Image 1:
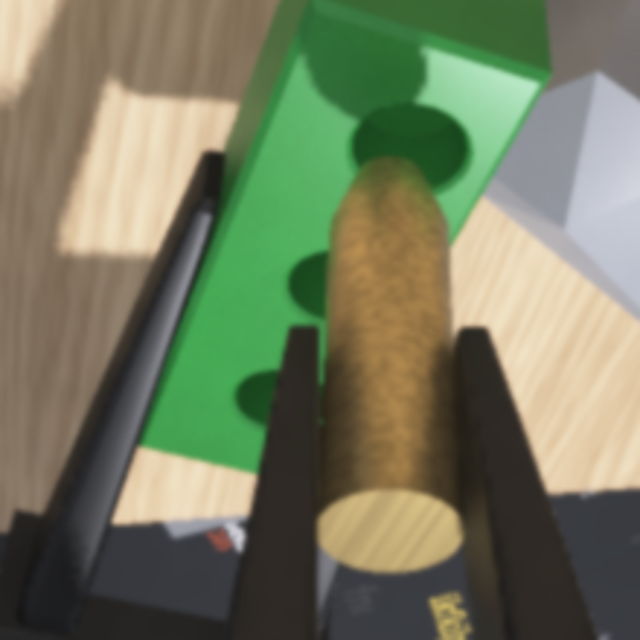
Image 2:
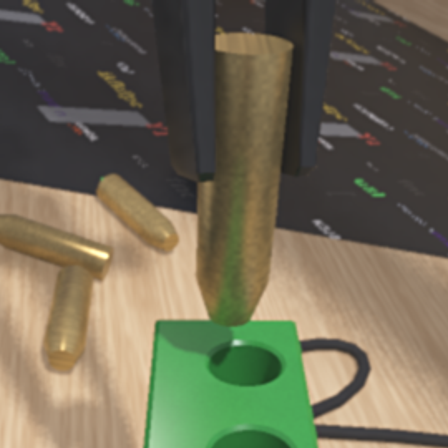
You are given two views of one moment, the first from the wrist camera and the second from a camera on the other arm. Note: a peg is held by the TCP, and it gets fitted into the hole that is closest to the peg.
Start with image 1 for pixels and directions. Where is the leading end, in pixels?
[389, 183]

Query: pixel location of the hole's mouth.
[409, 152]

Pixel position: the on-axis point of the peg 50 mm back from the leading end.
[389, 495]

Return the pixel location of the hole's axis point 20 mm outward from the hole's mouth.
[407, 252]

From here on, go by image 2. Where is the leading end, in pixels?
[229, 315]

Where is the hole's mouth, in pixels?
[245, 362]

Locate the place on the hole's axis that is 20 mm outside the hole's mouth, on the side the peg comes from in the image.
[249, 282]

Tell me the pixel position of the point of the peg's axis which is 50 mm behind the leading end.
[246, 71]

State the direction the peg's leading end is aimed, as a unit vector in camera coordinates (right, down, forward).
[-0.03, 0.80, 0.61]

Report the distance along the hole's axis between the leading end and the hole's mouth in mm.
11 mm

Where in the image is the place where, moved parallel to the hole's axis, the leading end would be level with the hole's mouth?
[228, 355]

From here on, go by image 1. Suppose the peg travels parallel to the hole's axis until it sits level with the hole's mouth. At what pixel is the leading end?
[391, 132]

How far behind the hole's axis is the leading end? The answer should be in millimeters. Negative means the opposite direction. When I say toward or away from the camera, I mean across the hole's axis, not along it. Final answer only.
-4

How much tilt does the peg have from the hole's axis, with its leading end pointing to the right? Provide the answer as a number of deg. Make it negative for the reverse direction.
-1

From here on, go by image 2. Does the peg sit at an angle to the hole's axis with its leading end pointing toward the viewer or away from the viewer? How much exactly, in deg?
0°

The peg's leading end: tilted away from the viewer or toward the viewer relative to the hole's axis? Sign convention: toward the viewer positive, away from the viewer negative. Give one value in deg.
0
